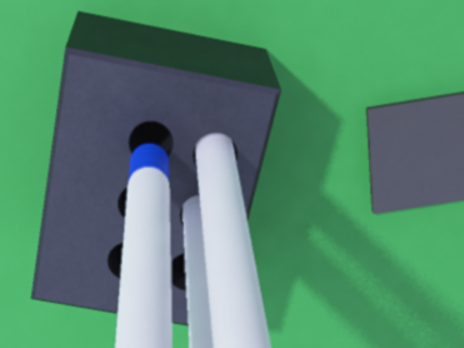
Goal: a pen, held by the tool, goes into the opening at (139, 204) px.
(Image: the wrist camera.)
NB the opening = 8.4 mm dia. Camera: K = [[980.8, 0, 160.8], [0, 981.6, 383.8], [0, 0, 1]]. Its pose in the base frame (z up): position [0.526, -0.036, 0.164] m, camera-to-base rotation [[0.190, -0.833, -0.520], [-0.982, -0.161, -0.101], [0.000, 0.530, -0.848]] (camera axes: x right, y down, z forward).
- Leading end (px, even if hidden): [149, 160]
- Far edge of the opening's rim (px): [138, 224]
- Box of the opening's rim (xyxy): [117, 183, 160, 224]
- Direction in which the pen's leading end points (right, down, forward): [0.00, -0.53, 0.85]
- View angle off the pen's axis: 19 deg
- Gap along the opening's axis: 2.8 mm
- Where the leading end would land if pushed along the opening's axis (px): [149, 155]
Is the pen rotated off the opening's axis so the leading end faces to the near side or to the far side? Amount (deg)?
0 deg
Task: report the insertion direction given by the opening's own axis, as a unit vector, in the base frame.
[0.00, 0.00, -1.00]
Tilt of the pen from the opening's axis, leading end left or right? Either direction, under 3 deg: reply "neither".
neither
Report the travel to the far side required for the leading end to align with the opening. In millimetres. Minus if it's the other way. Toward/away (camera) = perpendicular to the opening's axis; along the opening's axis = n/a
9.7
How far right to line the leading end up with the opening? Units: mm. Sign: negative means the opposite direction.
-1.6
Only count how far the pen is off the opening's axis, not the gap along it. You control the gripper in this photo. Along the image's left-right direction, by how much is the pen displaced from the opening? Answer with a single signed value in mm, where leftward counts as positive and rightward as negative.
-1.6 mm
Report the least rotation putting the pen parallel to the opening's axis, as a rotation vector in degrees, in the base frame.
[0, 0, 0]
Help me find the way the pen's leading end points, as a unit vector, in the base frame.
[0.00, 0.00, -1.00]
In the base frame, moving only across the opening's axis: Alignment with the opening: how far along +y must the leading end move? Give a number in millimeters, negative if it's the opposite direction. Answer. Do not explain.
0.2
